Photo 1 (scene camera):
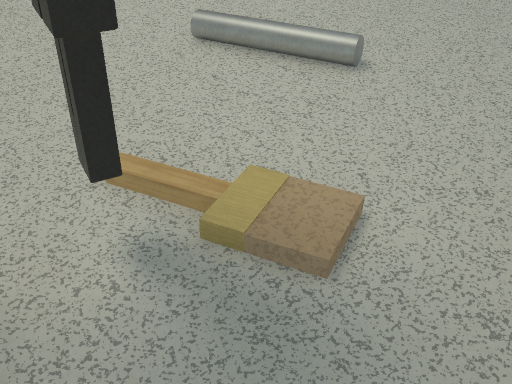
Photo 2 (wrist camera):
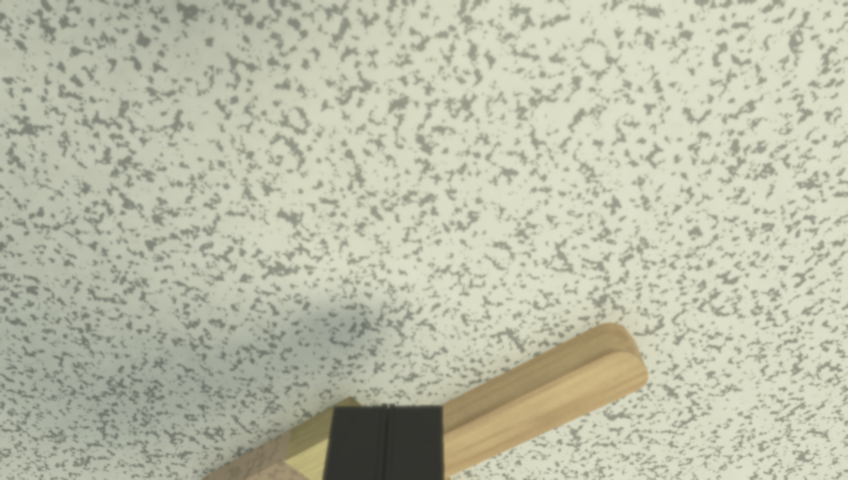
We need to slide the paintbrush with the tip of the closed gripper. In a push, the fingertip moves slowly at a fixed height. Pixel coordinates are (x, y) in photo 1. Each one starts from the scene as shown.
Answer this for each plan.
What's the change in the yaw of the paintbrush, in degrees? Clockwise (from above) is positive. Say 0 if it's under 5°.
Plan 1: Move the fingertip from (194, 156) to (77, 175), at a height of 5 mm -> -14
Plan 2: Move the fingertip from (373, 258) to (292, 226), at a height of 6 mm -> 0
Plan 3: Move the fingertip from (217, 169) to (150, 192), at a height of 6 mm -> -23
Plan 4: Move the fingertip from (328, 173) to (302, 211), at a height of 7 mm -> 20
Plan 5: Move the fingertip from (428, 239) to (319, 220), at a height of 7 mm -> 0
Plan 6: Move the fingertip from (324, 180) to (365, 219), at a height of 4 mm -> 13
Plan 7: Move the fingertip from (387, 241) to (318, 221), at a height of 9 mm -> 0
